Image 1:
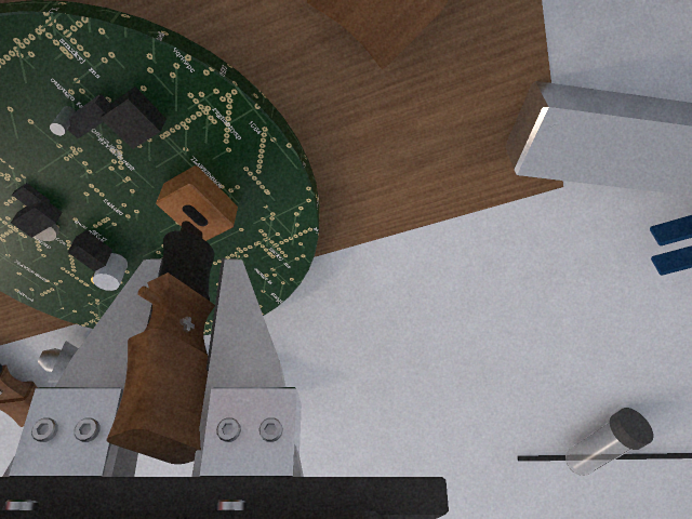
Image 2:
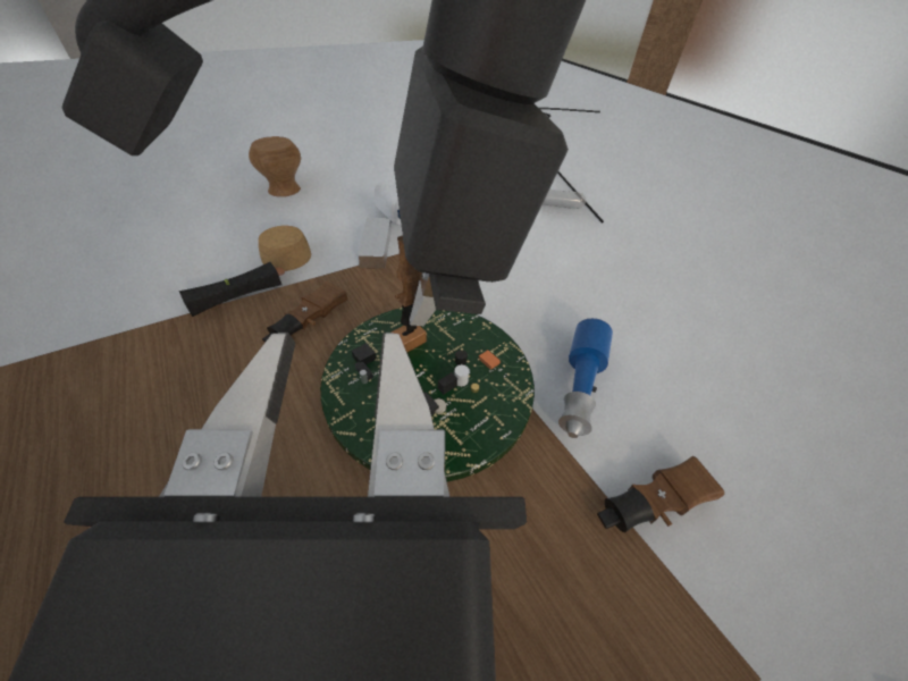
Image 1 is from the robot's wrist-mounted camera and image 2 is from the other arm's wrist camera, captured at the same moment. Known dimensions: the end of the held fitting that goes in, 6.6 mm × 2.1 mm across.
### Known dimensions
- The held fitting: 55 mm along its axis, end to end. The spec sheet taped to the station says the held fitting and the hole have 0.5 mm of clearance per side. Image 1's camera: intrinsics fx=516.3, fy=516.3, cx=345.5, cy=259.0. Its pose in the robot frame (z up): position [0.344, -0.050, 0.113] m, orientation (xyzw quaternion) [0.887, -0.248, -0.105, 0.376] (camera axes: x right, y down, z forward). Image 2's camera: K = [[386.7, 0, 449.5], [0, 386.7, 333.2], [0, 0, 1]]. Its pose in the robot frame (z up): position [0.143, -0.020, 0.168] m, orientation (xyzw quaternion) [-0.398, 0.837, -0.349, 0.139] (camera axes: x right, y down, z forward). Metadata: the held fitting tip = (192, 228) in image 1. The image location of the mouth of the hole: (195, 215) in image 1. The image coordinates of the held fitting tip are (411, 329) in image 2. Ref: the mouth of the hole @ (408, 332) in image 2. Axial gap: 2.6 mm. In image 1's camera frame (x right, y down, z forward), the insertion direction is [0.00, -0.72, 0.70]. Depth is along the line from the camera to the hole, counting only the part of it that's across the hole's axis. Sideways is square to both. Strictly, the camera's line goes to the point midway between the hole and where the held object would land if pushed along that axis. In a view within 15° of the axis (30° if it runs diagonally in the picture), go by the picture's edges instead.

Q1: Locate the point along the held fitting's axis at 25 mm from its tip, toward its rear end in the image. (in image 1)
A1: (180, 311)
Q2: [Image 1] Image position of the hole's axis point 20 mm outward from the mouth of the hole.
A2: (177, 274)
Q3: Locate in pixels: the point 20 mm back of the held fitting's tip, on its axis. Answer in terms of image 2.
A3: (413, 299)
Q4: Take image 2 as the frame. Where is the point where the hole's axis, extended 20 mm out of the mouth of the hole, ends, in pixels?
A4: (406, 304)
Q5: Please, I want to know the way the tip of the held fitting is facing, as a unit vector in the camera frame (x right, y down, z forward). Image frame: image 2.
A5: [-0.12, 0.75, 0.65]
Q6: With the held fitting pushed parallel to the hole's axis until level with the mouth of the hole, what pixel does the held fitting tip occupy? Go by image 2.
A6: (411, 332)
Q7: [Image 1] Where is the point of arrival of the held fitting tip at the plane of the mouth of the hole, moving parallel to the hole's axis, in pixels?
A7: (194, 221)
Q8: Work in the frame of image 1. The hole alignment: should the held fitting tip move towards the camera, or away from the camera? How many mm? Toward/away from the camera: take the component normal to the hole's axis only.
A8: 2.0 mm towards
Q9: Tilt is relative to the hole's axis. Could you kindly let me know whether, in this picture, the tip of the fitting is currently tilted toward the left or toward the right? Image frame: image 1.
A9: The tip is tilted toward the left.
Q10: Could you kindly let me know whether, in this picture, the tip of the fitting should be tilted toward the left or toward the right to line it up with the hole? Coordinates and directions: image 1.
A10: The tip should be tilted toward the right.
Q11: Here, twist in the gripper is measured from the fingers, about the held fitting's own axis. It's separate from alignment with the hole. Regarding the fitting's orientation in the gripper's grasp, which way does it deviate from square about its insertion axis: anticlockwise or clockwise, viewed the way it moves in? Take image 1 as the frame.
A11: Anticlockwise
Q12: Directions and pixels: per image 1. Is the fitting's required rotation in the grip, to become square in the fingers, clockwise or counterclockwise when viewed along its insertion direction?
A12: Clockwise
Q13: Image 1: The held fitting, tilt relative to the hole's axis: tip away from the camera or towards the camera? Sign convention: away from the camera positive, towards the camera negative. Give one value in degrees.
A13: -2.6
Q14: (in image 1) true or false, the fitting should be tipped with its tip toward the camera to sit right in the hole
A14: false
